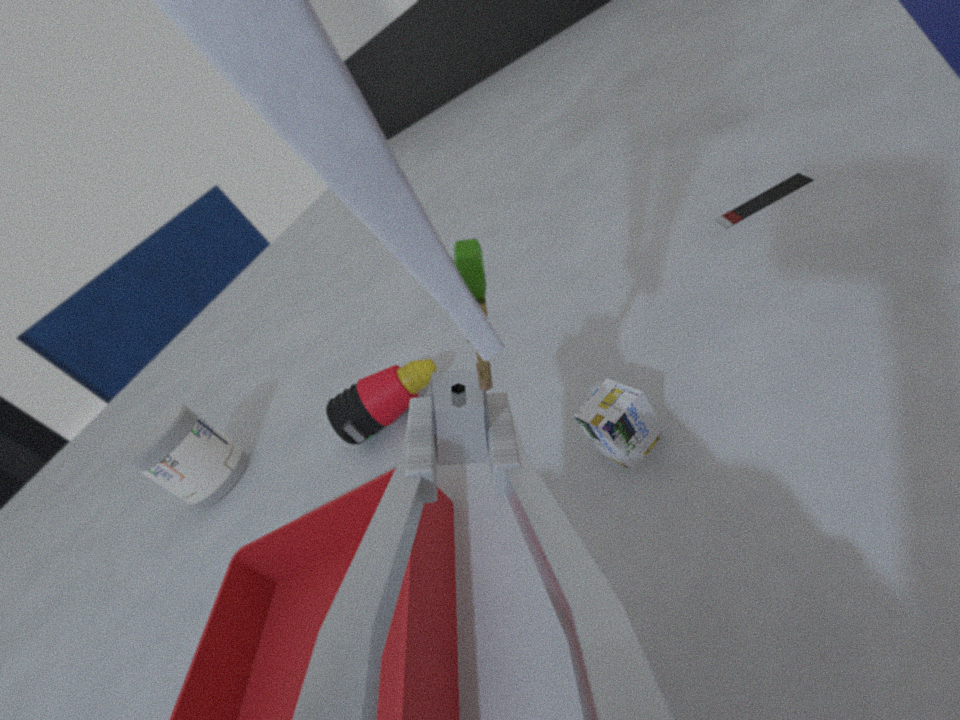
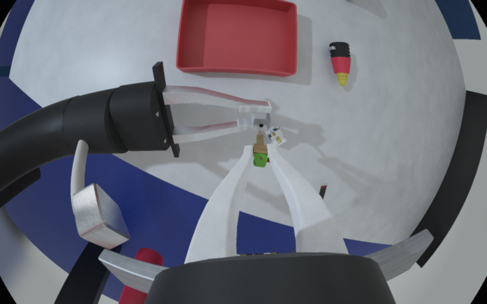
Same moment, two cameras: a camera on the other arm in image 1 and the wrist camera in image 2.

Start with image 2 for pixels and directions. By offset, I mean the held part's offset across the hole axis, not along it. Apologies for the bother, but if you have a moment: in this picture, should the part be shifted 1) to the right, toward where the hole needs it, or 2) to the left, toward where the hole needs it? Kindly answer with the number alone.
1

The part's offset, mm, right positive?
-1.9 mm

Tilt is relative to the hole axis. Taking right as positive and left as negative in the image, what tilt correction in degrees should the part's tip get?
-3°

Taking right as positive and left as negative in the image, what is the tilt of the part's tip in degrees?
3°

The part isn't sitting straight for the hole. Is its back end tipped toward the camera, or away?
Toward

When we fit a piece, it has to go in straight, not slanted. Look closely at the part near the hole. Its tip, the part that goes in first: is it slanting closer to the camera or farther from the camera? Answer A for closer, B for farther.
B

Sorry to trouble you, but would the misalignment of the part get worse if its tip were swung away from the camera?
Yes

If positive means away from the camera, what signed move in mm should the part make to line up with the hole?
-7.8 mm
